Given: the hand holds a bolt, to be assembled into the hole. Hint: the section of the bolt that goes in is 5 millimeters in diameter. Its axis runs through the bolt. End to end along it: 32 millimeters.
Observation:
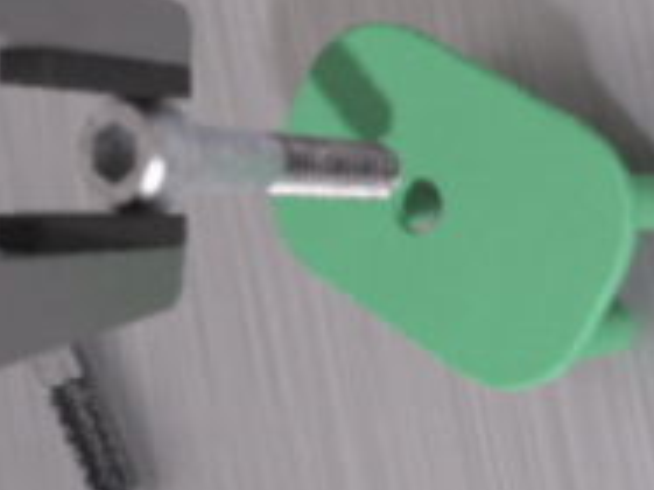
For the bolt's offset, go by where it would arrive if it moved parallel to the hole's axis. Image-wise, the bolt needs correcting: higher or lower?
Lower

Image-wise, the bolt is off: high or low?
High

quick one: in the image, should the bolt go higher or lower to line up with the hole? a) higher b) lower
b
